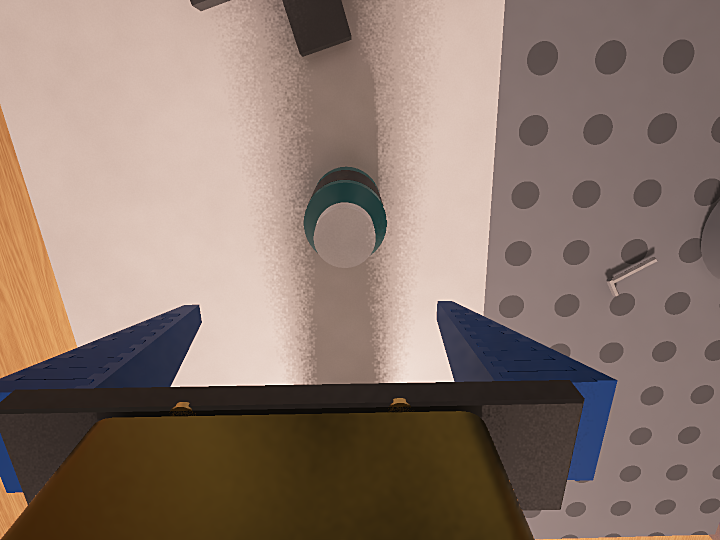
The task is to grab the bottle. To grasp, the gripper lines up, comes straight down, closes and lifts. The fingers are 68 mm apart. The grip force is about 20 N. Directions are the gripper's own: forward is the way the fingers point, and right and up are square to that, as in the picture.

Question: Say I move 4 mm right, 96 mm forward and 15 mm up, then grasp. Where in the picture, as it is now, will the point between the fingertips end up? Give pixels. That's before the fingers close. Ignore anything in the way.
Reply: [340, 194]

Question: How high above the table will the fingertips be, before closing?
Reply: 63 mm

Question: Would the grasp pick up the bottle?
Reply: No
